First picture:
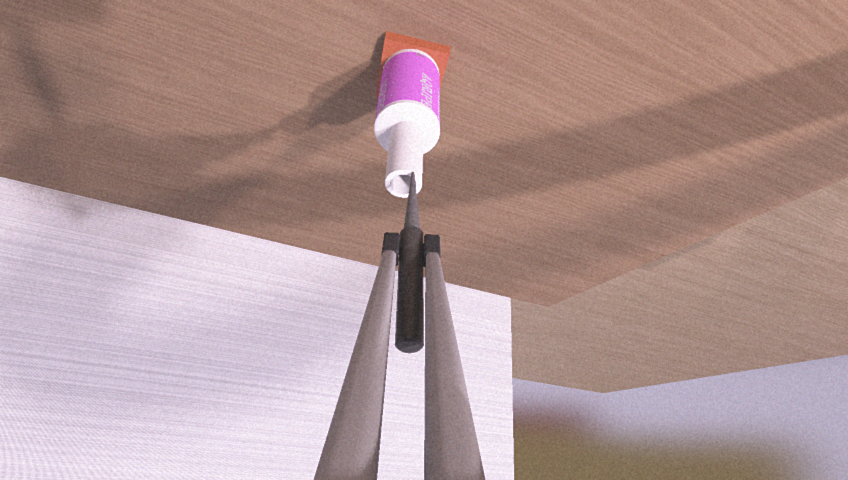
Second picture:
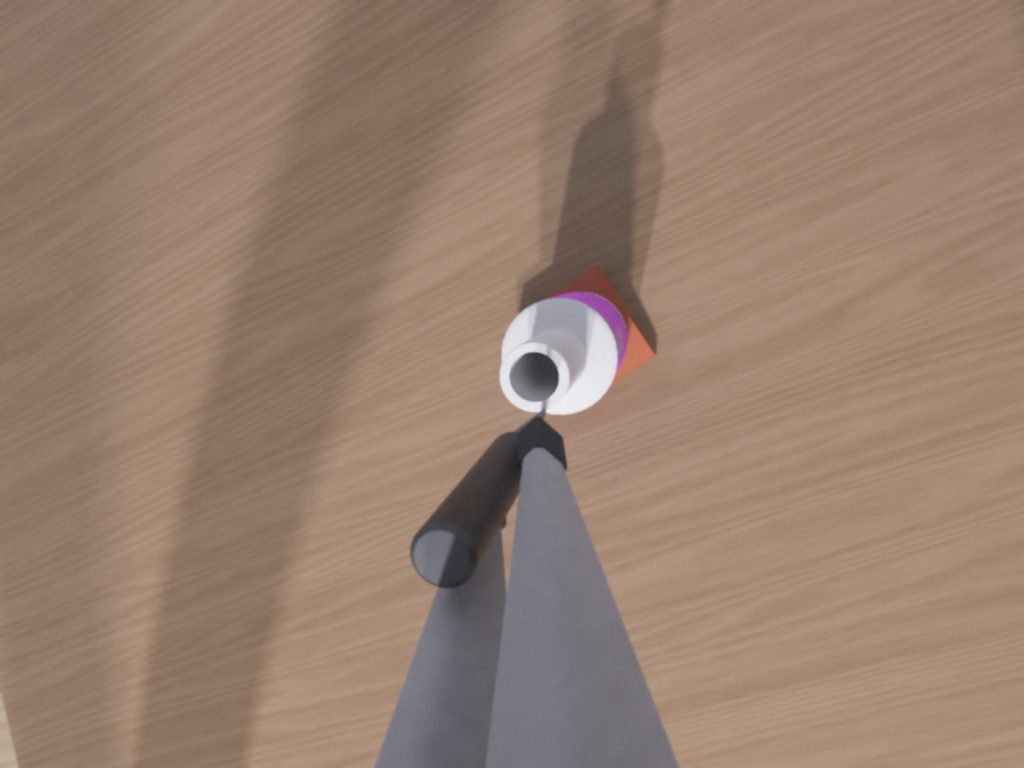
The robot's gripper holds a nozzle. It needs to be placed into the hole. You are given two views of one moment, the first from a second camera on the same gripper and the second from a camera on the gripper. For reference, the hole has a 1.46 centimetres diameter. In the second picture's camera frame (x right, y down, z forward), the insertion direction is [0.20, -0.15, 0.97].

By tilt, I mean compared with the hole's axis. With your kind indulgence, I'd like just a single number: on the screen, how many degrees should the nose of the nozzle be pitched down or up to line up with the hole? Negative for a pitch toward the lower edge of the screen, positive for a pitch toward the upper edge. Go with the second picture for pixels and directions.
-2.0°
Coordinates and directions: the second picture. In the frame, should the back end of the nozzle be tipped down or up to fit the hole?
up
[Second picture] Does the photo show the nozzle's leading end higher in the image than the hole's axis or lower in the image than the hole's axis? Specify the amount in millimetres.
9.8 mm lower
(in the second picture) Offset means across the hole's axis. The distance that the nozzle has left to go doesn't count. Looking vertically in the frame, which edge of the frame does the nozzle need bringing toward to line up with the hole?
The top edge
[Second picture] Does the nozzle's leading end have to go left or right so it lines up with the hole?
left
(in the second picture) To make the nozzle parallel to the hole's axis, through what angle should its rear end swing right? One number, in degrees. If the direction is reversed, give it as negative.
-0.5
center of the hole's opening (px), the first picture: (403, 184)
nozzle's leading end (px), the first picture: (413, 172)
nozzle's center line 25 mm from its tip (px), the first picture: (412, 205)
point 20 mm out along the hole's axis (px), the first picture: (401, 211)
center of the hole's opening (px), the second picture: (534, 377)
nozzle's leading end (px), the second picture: (543, 411)
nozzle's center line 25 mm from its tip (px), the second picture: (528, 433)
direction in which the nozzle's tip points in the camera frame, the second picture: [0.19, -0.19, 0.96]
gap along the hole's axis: 0.2 mm
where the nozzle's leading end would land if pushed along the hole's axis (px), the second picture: (543, 411)
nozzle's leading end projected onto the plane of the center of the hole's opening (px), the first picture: (413, 172)
